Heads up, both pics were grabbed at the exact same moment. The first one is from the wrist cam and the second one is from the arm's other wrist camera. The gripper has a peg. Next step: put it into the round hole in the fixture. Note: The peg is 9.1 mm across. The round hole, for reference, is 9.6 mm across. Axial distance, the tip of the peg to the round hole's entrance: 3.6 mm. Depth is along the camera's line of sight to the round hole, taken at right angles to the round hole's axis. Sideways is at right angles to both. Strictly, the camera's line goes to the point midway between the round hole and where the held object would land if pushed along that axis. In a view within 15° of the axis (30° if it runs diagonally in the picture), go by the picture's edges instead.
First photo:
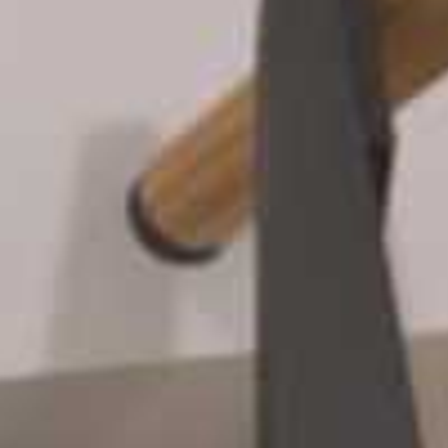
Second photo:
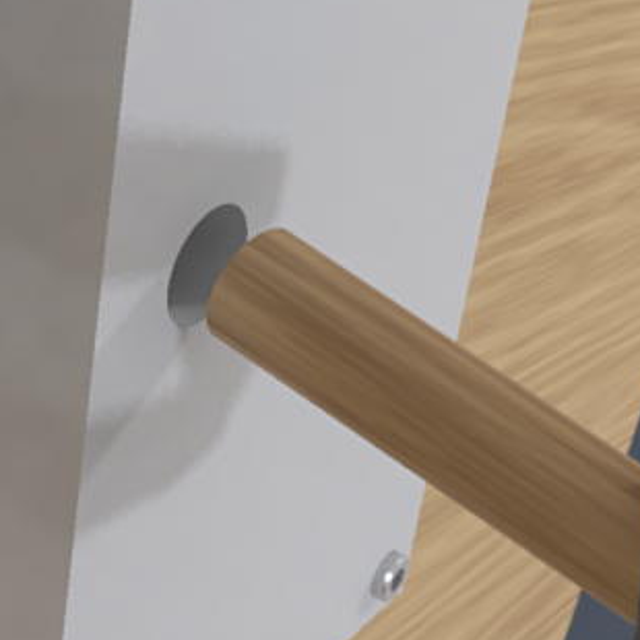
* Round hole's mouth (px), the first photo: (181, 214)
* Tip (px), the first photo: (191, 195)
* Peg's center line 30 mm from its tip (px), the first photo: (363, 57)
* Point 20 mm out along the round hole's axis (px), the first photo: (257, 103)
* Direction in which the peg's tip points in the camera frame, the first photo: [-0.36, 0.42, 0.83]
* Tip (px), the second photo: (251, 283)
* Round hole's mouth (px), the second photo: (208, 265)
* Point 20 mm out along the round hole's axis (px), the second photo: (450, 377)
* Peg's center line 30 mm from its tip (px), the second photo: (588, 511)
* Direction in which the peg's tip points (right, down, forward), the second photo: [-0.81, -0.53, 0.25]
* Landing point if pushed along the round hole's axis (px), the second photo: (208, 263)
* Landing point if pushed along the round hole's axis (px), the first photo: (179, 214)

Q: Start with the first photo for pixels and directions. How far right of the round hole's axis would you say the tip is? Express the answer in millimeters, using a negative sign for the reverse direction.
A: -0.2

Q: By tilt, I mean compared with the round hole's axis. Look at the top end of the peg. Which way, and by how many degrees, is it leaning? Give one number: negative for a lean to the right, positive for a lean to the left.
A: -8.7°

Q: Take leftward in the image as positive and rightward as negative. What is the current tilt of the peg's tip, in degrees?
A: 8.7°
